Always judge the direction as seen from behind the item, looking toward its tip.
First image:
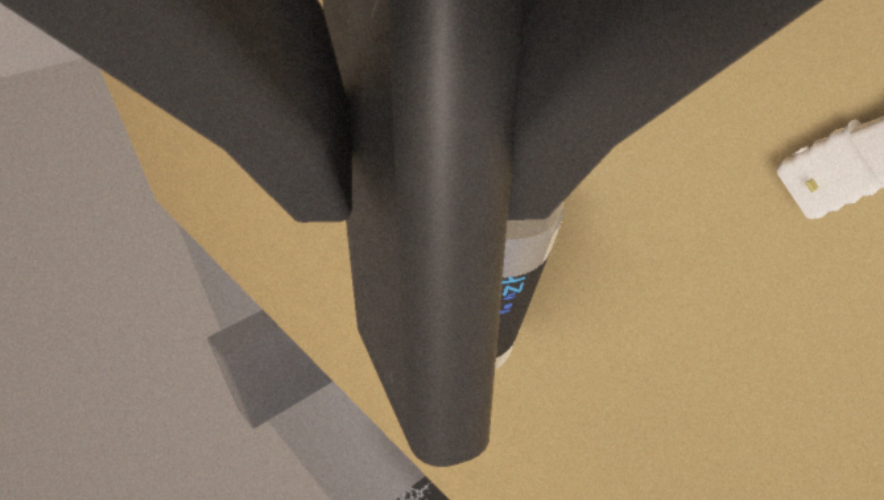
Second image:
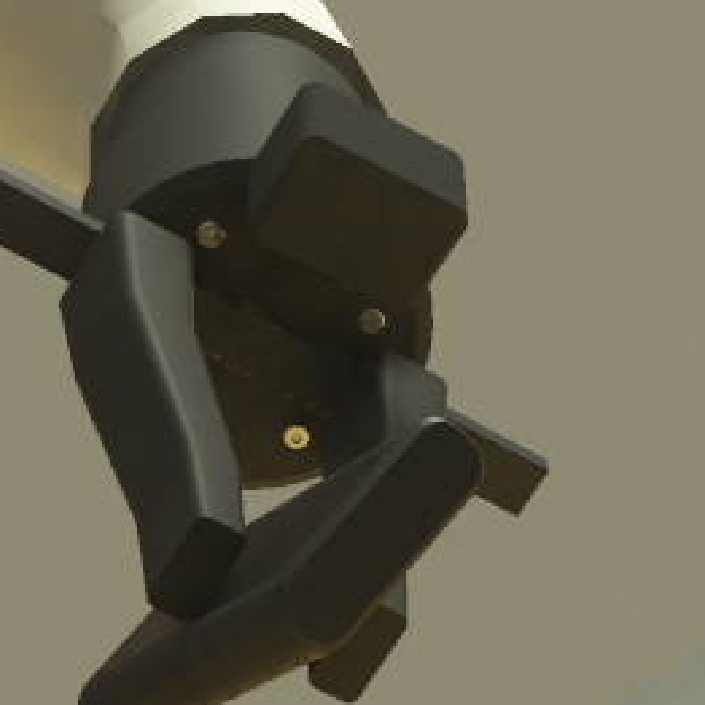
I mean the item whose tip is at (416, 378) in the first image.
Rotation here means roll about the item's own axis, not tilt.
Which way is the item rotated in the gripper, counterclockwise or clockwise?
Counterclockwise
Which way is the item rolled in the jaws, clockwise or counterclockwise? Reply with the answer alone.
Counterclockwise
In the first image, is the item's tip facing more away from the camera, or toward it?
Away
